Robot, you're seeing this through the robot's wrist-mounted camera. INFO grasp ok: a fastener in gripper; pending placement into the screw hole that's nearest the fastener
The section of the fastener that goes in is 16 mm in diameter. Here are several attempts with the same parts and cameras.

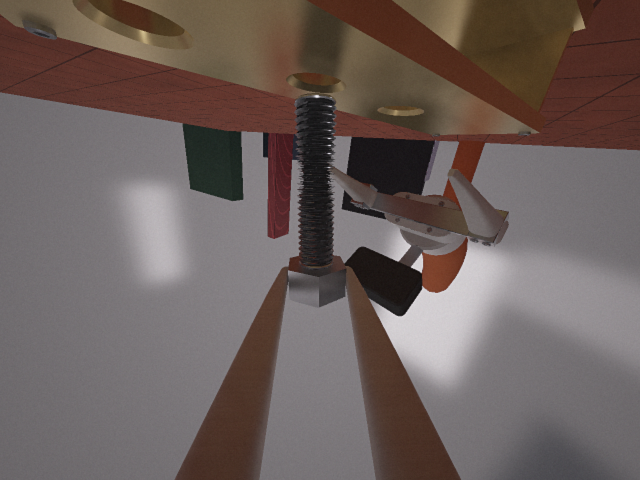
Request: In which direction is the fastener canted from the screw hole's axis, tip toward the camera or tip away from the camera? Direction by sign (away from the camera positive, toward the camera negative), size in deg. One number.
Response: +5

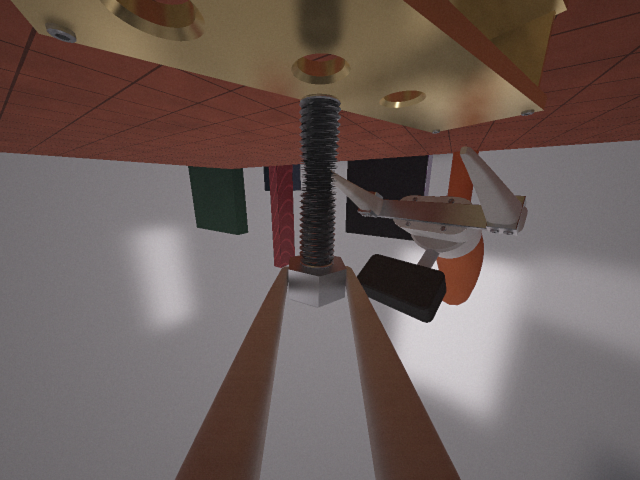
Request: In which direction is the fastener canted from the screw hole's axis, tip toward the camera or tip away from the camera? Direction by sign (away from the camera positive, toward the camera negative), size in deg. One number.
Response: -2

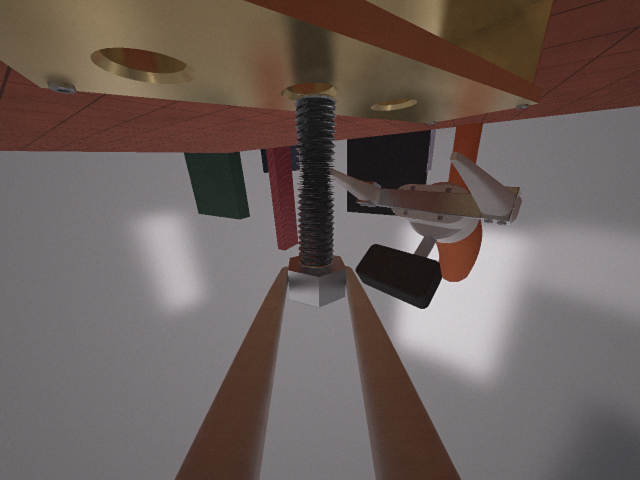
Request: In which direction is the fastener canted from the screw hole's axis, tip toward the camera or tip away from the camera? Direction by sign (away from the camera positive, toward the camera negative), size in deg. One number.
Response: +3

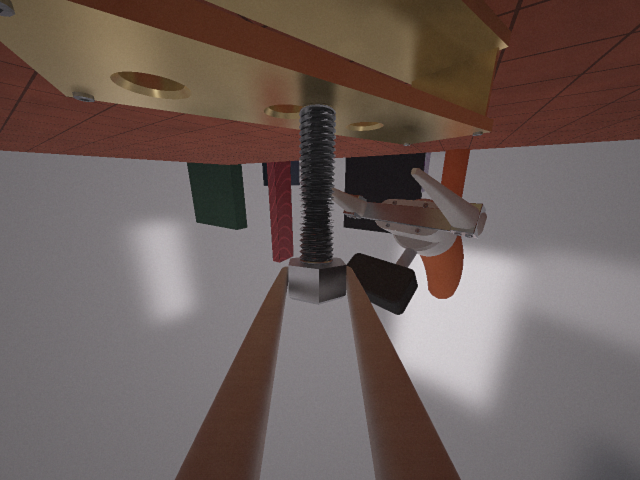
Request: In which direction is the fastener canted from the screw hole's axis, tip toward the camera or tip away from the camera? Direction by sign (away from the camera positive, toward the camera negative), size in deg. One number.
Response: +9

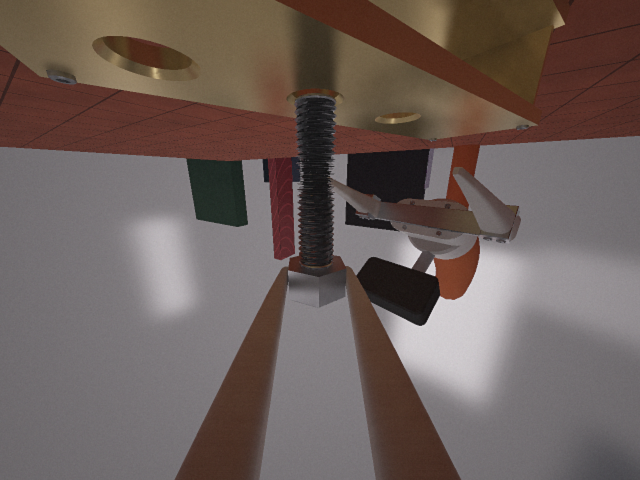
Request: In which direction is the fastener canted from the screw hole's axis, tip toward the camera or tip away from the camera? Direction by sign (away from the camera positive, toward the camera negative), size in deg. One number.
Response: 0

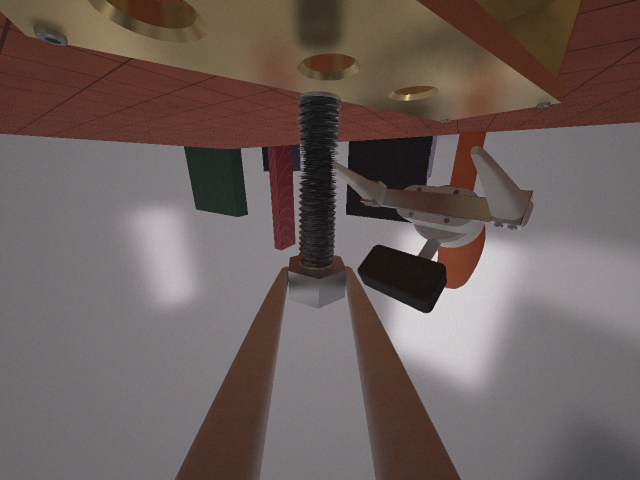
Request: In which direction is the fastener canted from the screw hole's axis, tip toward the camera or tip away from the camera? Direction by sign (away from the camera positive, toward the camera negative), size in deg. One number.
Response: 0
